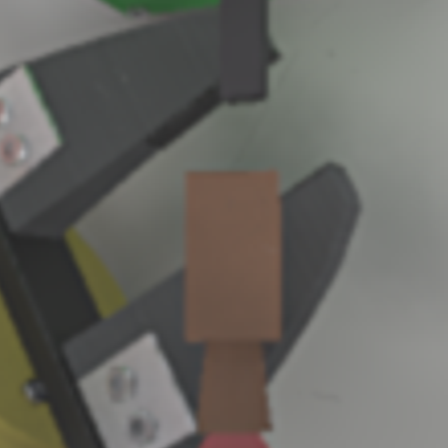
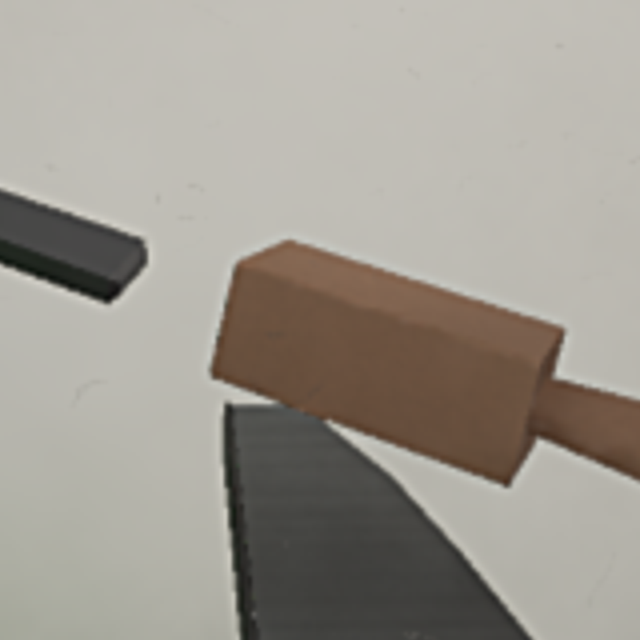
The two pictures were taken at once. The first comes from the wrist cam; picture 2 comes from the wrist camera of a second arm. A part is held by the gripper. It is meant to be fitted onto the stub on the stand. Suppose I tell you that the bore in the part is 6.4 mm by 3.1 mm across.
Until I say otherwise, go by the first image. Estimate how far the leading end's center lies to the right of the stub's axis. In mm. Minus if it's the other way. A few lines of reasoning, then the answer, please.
Leading end at (232, 175), stub at (243, 102)
Gap along the axis ≈ 10.4 mm
Pushed straight on, it lands at (232, 100)
Its miss has a component of 11.1 px left
Scale that way ≈ 7.3 px/mm
Offset = 11.1 / 7.3 = 1.5 mm
=> -1.5
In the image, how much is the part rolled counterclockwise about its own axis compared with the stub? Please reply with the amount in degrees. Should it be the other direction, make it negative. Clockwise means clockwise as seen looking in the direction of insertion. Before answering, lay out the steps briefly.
Across its leading end, its midline runs from (185, 176) to (278, 175)
Matched to the stub, that would run from (190, 179) to (274, 172)
So it's rolled about 24° clockwise
=> -24
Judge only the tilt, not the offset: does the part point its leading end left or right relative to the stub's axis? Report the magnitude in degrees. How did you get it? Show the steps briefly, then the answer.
Leading end at (232, 175)
30 mm back along its center line: (234, 398)
If it were straight, that would be at (230, 398)
The difference has a component of 3.4 px right
At about 7.46 px/mm, that's 3.4 / 7.46 = 0.5 mm
Its rear end leans asin(0.5 / 30) = 1° that way, so its leading end points left
=> 1° left
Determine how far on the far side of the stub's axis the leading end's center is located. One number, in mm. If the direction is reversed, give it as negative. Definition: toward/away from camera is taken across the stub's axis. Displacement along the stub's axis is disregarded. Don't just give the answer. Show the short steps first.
The first image: leading end at (232, 175), stub at (243, 102)
The second image: leading end at (248, 304), stub at (133, 274)
Let g be the gap along the axis, d the offset away from the first image's camera, and s the offset to the right in the first image
s ≈ -1.5 mm
In the first image it looks 9.8 mm out along the axis: 0.97 g + 0.24 d = 9.8
In the second image it looks -0.8 mm across the axis (down is positive): 0.96 d - 0.28 s = -0.8
Solving: g = 10.4 mm, d = -1.3 mm
=> -1.3
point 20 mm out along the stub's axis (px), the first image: (242, 247)
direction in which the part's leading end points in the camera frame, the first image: [-0.01, -1.00, 0.06]
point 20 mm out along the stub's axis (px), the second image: (368, 358)
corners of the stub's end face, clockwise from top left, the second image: (148, 251), (147, 265), (119, 297), (119, 282)
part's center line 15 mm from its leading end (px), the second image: (438, 369)
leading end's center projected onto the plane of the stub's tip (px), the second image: (129, 261)
